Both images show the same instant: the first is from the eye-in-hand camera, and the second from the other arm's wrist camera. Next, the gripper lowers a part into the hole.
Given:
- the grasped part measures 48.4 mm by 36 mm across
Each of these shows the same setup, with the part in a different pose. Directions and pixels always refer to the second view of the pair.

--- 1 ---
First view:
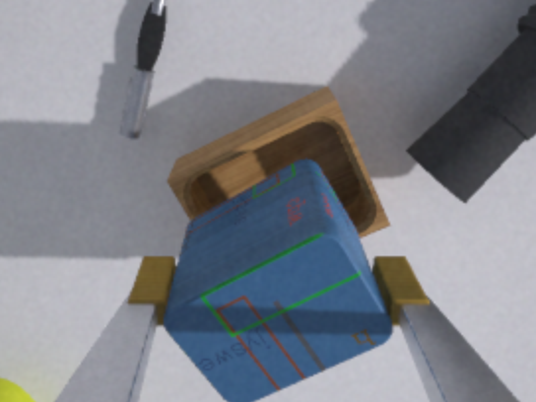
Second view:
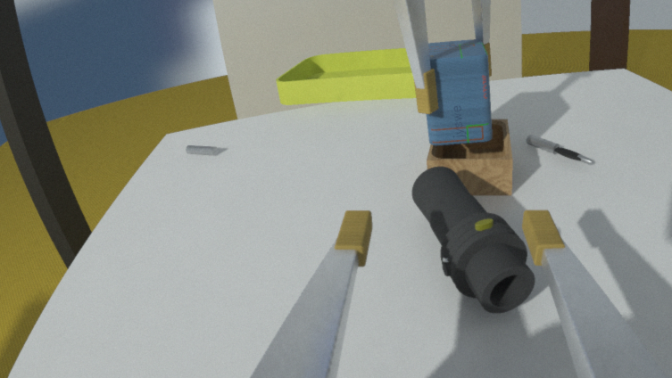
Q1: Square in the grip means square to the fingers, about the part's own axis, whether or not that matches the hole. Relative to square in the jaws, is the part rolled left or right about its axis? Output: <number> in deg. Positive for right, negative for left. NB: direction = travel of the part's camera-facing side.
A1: 31

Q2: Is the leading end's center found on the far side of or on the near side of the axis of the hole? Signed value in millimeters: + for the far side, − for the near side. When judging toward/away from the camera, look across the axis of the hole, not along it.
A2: 6.8

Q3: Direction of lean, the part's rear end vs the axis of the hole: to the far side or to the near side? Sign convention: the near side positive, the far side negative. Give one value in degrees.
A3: -1

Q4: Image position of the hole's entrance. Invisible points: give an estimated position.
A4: [470, 137]

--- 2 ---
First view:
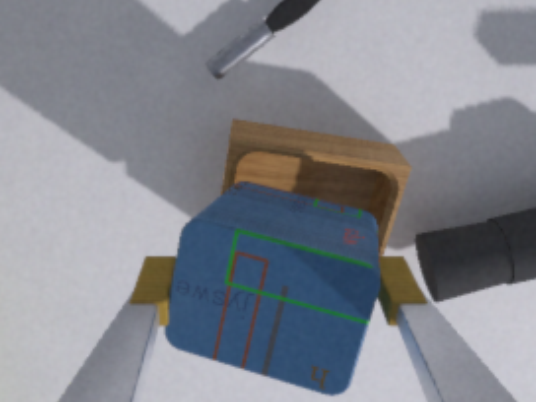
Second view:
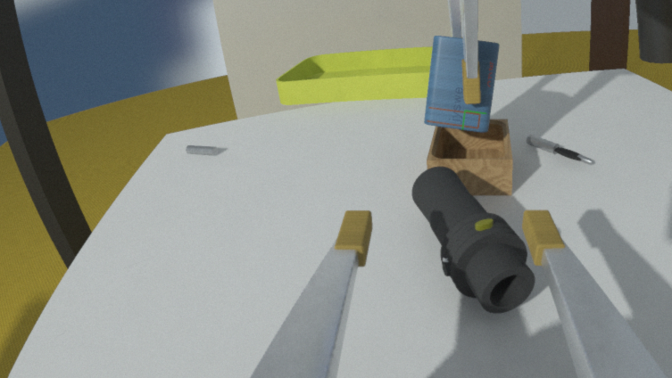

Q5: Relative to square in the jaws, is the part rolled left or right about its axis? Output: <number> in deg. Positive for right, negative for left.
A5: -12

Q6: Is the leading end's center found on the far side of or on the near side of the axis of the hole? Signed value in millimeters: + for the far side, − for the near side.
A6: 4.3

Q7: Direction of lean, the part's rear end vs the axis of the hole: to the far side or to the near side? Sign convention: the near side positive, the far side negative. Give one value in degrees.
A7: -14

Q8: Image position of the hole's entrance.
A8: [470, 137]
